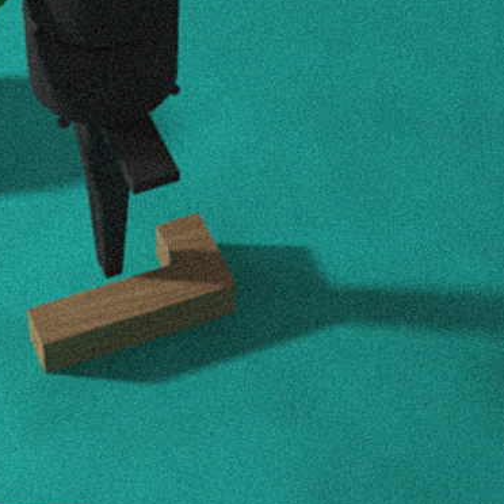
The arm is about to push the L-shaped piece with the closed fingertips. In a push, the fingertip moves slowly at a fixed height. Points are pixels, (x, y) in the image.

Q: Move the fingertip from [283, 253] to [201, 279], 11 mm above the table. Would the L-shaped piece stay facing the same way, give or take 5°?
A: Yes.
